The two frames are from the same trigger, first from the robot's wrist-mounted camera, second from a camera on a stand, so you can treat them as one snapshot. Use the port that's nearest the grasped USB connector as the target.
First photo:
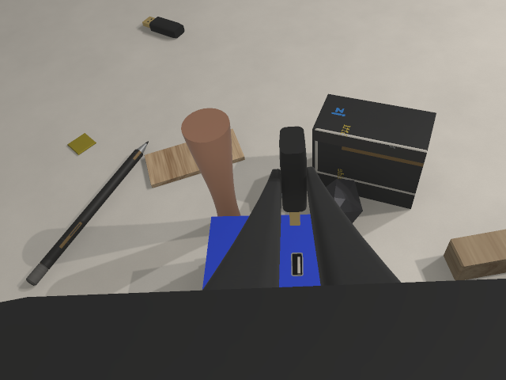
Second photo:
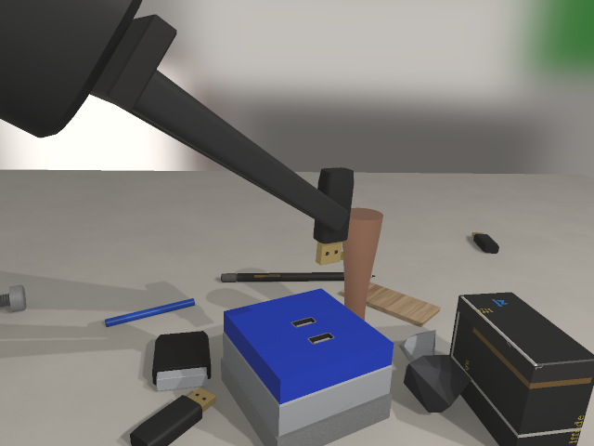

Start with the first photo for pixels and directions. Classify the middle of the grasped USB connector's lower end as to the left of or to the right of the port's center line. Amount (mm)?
0 mm
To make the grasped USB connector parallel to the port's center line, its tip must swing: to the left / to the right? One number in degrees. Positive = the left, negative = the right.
-1.1
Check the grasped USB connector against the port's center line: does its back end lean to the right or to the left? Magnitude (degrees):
1.1 degrees right
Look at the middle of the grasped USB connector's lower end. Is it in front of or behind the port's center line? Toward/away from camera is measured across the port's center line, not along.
Behind
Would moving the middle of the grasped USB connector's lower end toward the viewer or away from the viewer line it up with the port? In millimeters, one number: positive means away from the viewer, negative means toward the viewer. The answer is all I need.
-1
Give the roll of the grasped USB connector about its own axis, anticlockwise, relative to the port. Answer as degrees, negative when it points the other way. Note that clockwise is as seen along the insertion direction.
2.1
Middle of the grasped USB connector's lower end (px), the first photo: (294, 214)
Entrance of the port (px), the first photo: (297, 264)
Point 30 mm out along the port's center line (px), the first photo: (295, 232)
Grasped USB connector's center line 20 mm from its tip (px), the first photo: (293, 185)
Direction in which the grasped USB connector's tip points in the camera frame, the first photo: [0.09, 0.64, 0.76]
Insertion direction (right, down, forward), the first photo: [0.11, 0.61, 0.78]
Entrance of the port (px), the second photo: (321, 338)
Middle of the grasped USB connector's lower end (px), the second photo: (327, 261)
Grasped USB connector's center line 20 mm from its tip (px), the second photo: (331, 223)
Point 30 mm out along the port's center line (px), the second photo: (324, 285)
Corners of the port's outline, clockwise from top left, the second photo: (308, 338), (328, 332), (333, 337), (313, 343)
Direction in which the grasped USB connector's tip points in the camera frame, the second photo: [-0.08, 0.95, 0.32]
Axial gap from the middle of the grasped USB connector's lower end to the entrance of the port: 43 mm
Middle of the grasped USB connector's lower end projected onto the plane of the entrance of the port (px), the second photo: (323, 337)
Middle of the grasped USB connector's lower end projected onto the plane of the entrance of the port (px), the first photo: (297, 262)
